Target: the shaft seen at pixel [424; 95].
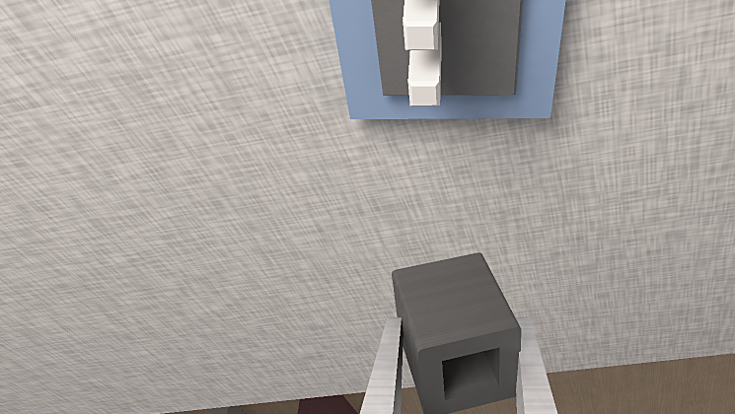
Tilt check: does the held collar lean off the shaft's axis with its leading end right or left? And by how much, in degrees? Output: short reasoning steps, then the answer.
Leading end at (439, 295)
10 mm back along its center line: (455, 335)
If it were straight, that would be at (438, 347)
The difference has a component of 16.6 px right
At about 6.35 px/mm, that's 16.6 / 6.35 = 2.6 mm
Its tail end leans asin(2.6 / 10) = 15° that way, so its leading end points left
=> 15 deg left
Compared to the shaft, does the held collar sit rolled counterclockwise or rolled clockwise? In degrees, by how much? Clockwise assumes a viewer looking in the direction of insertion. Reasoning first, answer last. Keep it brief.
Across its leading end, its midline runs from (395, 304) to (482, 285)
Matched to the shaft, that would run from (395, 305) to (482, 285)
So it's rolled about 1° clockwise
=> 1 deg clockwise
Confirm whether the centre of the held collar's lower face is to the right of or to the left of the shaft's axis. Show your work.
Leading end at (439, 295), shaft at (424, 95)
Gap along the axis ≈ 79.3 mm
Pushed straight on, it lands at (445, 20)
Its miss has a component of 18.3 px right
Scale that way ≈ 3.97 px/mm
Offset = 18.3 / 3.97 = 4.6 mm
=> right
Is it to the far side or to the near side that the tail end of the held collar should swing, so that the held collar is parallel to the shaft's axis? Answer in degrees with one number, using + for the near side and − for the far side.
-16
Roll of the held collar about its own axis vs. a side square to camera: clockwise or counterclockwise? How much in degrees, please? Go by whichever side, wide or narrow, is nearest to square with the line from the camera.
13 deg clockwise
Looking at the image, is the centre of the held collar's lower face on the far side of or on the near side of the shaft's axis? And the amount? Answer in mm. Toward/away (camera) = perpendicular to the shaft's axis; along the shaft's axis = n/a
22.6 mm to the near side
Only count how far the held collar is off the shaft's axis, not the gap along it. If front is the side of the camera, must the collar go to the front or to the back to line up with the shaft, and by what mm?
To the back, 22.6 mm.
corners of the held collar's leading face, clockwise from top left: (390, 269), (482, 250), (483, 318), (399, 337)
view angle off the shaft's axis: 39 deg
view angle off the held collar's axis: 43 deg
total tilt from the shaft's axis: 22 deg
